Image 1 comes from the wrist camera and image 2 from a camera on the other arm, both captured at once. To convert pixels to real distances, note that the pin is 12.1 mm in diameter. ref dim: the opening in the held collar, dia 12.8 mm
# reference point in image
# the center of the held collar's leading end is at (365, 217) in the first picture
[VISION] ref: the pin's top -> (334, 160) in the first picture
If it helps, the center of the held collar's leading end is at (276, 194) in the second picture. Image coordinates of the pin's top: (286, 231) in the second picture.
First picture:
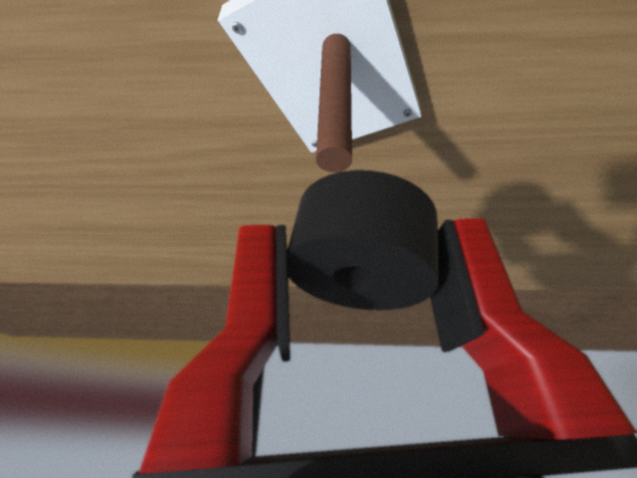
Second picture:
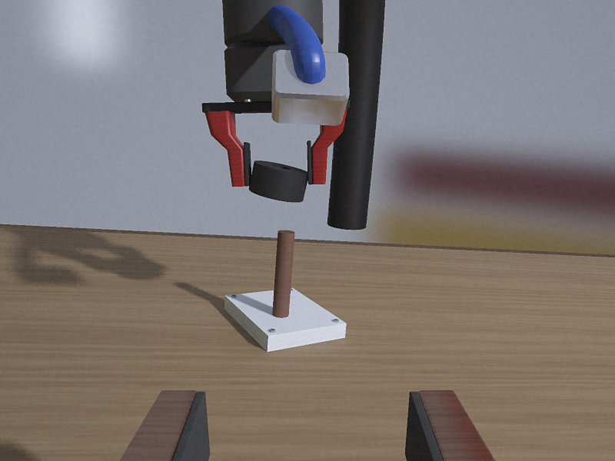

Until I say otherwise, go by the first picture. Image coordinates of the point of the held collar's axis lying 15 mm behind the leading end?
(359, 264)
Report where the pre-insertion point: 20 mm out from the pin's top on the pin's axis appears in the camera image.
(333, 210)
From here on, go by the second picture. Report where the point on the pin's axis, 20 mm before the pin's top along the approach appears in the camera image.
(288, 203)
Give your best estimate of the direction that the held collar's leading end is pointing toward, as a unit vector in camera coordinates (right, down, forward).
[-0.22, 0.95, 0.23]
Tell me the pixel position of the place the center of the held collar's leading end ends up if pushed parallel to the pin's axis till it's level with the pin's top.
(273, 232)
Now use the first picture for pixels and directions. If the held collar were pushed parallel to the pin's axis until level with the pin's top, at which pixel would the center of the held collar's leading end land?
(363, 147)
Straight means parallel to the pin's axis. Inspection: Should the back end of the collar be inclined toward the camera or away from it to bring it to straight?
The back end should be inclined 4° away from the camera.
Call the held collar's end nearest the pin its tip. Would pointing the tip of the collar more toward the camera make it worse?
No
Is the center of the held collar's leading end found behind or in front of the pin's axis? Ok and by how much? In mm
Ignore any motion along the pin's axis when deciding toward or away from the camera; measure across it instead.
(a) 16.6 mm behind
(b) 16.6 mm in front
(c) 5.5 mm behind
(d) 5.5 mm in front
d
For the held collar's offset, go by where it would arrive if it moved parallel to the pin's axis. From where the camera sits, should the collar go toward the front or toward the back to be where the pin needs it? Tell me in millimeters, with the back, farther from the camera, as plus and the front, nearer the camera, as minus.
+5.5 mm
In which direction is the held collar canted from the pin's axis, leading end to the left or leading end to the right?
Right
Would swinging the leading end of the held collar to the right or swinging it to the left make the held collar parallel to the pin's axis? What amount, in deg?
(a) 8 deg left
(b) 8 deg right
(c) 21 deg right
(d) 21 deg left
a
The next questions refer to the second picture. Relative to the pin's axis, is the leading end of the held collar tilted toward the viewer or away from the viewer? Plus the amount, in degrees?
Away, 3 deg
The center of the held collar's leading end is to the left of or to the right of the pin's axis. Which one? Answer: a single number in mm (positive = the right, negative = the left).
-8.9
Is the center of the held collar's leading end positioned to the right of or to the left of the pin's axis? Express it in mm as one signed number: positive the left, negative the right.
8.9
